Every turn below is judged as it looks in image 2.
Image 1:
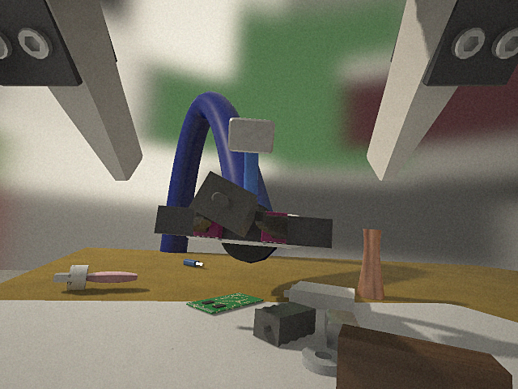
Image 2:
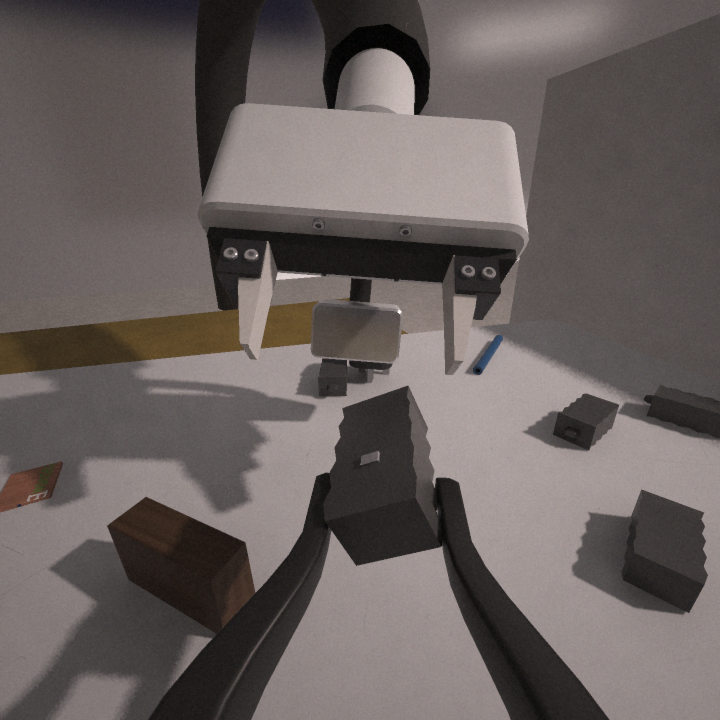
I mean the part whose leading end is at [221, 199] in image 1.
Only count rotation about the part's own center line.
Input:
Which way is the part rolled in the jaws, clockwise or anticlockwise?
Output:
Anticlockwise

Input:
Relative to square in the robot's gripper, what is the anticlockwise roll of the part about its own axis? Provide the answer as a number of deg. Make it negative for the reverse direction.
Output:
24
